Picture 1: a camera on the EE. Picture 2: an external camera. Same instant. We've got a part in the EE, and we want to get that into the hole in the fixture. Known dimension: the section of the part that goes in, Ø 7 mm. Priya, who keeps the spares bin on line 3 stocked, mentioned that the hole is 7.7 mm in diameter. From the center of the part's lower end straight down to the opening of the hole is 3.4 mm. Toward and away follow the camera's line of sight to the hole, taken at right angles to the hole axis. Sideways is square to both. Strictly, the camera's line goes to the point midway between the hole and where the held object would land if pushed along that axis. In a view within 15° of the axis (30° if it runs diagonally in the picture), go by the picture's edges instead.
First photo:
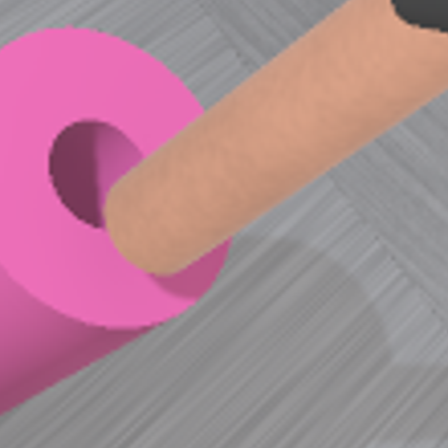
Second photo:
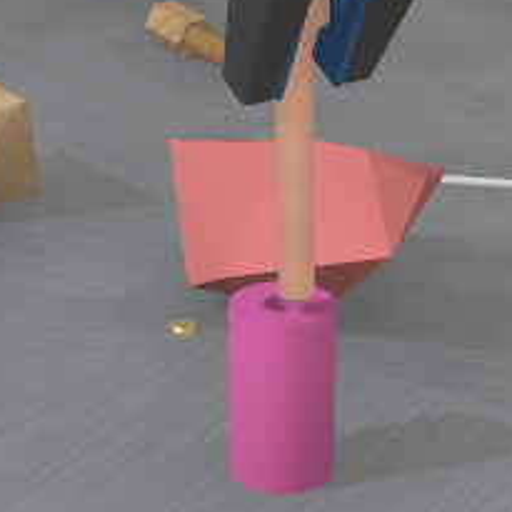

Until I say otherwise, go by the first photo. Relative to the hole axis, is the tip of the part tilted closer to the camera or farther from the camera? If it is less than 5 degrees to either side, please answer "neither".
neither
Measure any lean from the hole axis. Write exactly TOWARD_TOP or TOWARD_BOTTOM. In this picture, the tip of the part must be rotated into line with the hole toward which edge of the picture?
TOWARD_TOP
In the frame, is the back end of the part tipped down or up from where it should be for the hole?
up
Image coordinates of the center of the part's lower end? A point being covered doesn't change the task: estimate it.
(148, 226)
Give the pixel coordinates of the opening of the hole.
(100, 174)
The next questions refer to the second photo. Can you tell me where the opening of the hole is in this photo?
(282, 303)
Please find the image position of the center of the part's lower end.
(296, 295)
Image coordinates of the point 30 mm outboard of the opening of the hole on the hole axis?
(282, 157)
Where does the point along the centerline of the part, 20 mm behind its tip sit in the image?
(295, 197)
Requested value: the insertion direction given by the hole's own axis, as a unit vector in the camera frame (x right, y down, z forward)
[-0.03, 0.84, 0.54]
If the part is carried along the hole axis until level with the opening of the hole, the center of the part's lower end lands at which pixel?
(296, 312)
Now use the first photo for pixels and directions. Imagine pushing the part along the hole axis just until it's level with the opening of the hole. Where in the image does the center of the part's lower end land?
(122, 242)
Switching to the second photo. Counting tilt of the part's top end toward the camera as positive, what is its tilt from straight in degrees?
-2°
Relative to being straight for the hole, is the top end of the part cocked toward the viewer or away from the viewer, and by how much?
Away from the viewer, 2°
